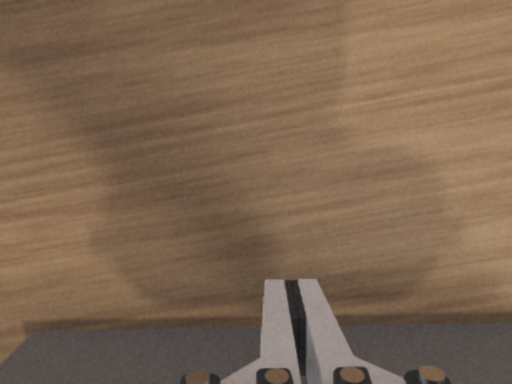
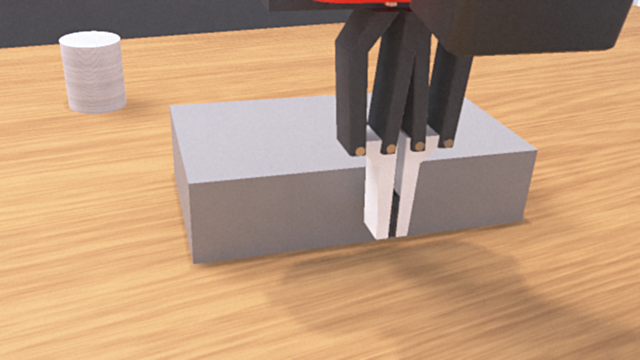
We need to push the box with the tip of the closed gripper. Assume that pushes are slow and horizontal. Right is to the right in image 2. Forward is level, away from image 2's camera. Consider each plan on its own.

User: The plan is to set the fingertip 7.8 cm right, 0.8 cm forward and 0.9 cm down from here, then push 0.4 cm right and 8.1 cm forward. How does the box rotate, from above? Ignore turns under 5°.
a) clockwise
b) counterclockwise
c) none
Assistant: b

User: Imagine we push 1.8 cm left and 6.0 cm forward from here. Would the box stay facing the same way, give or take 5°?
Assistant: Yes

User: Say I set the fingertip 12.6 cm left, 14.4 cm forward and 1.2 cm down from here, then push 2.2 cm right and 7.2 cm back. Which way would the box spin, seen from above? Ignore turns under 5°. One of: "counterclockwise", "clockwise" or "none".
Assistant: counterclockwise

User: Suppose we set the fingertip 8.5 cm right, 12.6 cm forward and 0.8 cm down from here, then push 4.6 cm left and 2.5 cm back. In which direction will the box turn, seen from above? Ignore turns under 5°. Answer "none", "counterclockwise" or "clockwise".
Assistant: none

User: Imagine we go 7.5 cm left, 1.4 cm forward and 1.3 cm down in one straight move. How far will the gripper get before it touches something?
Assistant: About 2.4 cm

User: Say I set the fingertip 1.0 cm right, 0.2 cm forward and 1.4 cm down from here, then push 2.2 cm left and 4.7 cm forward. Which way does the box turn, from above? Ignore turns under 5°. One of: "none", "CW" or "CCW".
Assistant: none

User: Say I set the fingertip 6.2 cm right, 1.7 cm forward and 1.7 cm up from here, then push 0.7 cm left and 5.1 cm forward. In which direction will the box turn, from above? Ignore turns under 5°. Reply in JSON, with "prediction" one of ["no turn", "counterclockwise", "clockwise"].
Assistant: {"prediction": "counterclockwise"}

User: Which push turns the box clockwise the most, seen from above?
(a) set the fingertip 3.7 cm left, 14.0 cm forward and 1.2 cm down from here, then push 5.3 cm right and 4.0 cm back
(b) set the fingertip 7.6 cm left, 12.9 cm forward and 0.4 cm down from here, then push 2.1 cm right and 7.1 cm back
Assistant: (a)

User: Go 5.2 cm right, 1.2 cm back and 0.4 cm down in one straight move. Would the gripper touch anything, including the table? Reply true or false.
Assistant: false

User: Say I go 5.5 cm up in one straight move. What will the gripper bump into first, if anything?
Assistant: Nothing

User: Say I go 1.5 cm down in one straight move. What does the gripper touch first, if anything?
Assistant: Nothing

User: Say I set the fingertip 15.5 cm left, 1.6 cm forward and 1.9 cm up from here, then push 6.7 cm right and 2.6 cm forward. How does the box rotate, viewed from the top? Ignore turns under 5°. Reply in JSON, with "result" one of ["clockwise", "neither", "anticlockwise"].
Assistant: {"result": "neither"}
